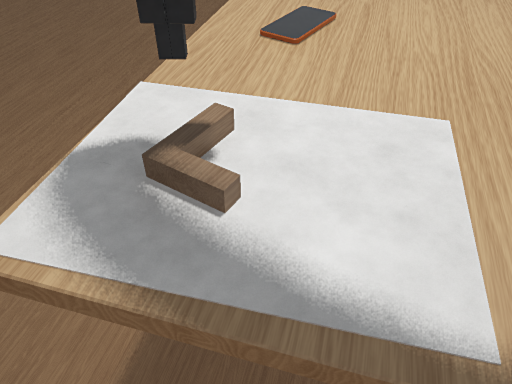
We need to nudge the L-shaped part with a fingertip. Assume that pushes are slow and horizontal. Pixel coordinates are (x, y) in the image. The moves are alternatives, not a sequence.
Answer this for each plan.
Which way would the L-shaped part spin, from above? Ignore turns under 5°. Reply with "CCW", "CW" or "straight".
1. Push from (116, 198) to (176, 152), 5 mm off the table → CW
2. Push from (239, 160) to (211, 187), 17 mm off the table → CW
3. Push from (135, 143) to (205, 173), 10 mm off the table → CCW
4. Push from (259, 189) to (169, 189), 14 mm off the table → CW
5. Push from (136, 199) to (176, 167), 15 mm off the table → straight
